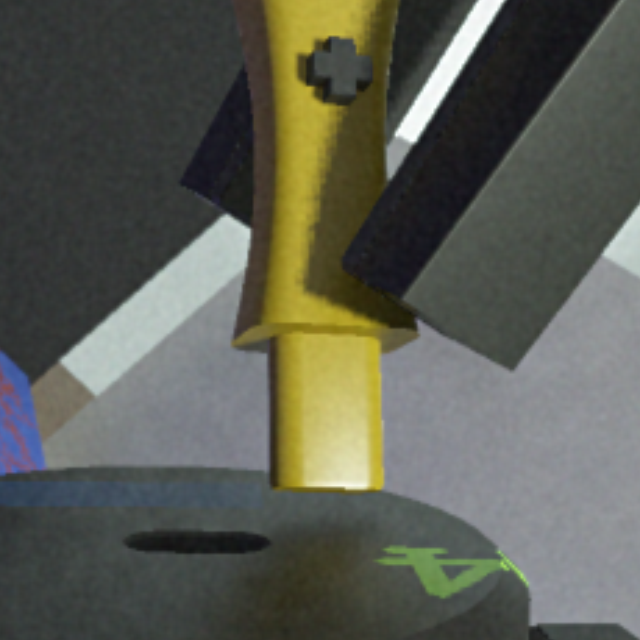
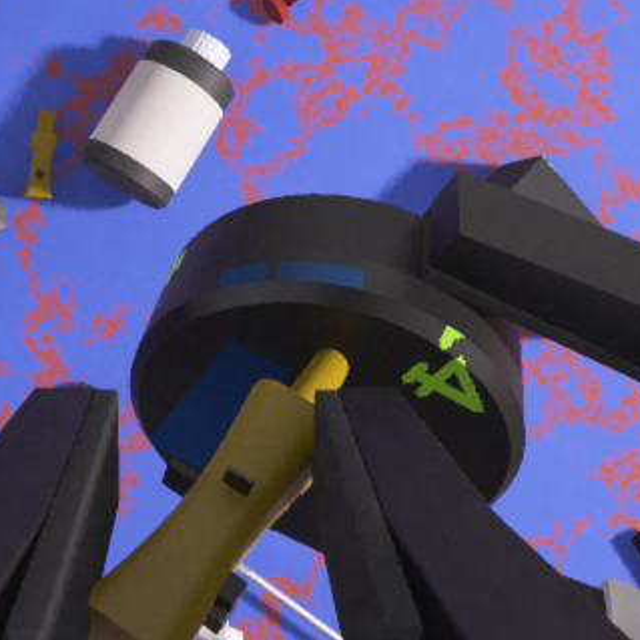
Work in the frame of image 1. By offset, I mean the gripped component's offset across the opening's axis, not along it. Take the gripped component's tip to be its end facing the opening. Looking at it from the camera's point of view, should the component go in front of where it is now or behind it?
front
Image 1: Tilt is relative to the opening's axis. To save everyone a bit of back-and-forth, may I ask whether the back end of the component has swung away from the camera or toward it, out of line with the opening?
Away
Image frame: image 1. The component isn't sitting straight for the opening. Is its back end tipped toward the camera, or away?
Away
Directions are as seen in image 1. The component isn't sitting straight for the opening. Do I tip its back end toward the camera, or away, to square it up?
Toward
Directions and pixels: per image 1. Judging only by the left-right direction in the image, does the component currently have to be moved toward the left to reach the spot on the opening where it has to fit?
Yes
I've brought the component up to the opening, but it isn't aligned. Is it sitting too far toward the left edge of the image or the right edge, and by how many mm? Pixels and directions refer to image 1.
The right edge, 8 mm
